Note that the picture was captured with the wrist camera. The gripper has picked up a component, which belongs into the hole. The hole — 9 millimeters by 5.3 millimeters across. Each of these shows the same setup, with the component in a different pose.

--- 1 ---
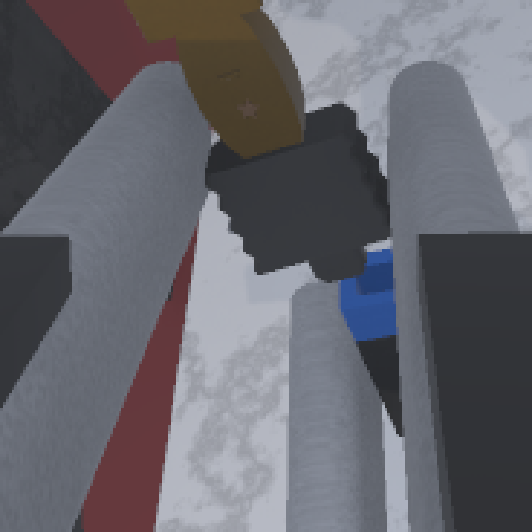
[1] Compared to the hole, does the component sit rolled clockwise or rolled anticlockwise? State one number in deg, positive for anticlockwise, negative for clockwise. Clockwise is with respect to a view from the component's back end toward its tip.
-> 0
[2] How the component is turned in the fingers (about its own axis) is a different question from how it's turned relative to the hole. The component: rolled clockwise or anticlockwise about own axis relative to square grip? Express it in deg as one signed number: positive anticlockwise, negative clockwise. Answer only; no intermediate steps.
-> -2
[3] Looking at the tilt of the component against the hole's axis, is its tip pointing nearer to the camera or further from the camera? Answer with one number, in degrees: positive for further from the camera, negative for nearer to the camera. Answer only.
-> -9
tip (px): (345, 271)
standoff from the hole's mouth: 7.8 mm

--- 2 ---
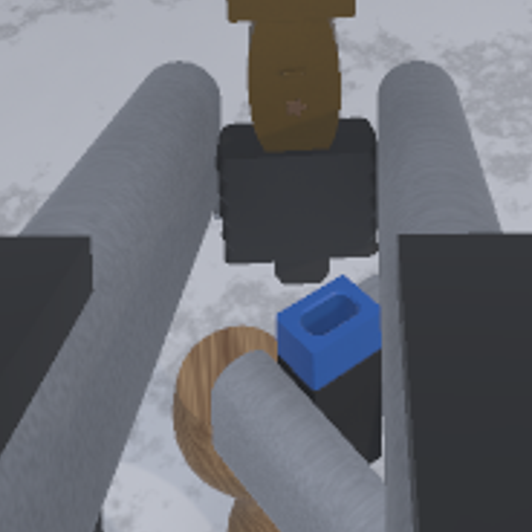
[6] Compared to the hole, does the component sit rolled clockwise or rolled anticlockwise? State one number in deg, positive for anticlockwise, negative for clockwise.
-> -36
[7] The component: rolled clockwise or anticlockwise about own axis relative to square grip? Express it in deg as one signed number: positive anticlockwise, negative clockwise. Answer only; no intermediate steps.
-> 4
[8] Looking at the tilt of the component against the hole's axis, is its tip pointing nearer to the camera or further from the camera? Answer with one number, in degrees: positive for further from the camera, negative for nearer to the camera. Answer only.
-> 0
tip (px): (302, 275)
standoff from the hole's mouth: 11.9 mm
